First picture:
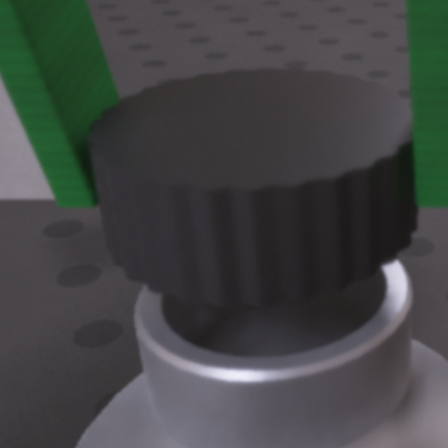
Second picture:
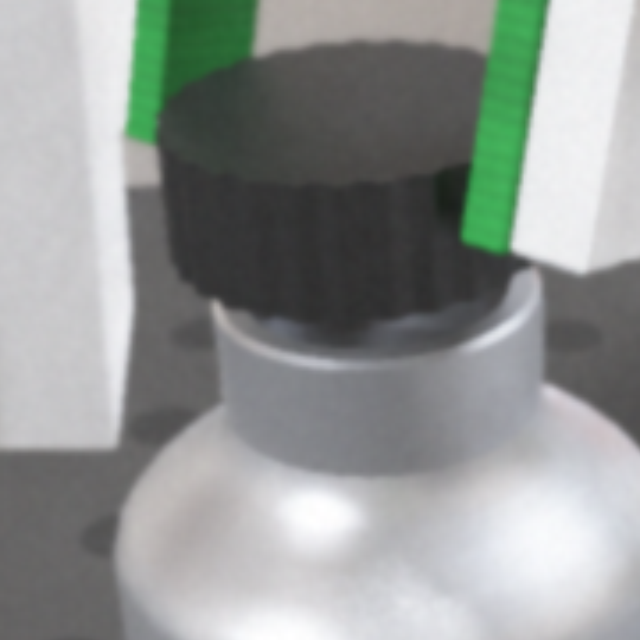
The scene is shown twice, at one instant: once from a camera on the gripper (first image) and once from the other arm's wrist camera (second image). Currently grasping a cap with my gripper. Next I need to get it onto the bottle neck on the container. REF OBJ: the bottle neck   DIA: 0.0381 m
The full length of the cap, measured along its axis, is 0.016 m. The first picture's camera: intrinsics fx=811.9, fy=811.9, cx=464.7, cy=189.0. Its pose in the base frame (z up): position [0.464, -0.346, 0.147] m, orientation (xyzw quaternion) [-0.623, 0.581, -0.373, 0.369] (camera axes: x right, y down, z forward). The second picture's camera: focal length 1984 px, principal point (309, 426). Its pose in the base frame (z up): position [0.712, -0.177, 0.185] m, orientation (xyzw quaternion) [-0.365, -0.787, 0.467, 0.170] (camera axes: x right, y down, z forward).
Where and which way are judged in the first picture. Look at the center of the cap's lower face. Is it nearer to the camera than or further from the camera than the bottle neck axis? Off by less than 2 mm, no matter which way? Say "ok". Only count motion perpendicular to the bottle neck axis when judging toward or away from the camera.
further

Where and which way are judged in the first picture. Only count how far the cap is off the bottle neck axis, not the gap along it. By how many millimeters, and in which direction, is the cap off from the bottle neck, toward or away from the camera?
4.7 mm away from the camera

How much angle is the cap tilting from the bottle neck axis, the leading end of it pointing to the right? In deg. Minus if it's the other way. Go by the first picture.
0

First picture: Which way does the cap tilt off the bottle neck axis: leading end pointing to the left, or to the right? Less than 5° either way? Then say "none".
none
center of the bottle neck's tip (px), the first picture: (277, 287)
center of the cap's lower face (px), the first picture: (268, 220)
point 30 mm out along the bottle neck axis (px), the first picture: (260, 86)
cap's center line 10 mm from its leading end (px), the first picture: (263, 156)
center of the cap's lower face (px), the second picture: (358, 236)
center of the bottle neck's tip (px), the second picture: (375, 285)
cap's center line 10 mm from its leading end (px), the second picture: (352, 154)
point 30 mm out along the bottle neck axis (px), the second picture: (360, 37)
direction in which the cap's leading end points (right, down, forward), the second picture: [0.07, 0.86, 0.51]
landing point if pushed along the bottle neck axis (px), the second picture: (362, 303)
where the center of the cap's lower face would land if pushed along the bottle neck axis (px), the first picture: (272, 270)

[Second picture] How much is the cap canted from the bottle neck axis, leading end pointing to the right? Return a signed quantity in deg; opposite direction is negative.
0

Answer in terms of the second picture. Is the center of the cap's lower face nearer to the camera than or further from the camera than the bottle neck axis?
nearer
